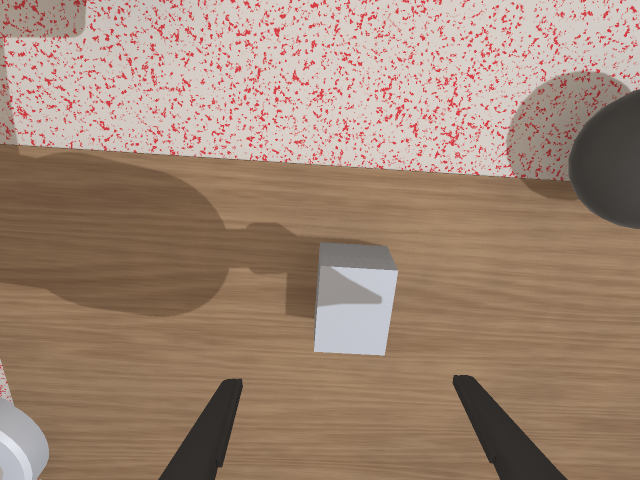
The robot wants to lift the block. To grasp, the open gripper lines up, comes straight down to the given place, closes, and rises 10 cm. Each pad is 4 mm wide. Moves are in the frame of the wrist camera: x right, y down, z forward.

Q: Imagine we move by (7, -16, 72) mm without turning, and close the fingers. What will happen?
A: It's held firmly, and lifts cleanly.

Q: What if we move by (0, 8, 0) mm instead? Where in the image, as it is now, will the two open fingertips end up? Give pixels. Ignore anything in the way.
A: (242, 402) and (452, 399)

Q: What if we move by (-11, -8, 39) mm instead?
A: (236, 336) and (401, 333)

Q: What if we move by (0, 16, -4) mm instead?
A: (240, 427) and (456, 424)

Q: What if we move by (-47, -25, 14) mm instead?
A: (138, 311) and (330, 308)

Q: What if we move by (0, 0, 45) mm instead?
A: (260, 348) and (421, 346)

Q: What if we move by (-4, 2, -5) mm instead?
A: (230, 392) and (447, 389)

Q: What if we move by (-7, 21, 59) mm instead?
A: (252, 380) and (401, 377)

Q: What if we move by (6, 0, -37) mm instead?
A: (235, 430) and (517, 426)
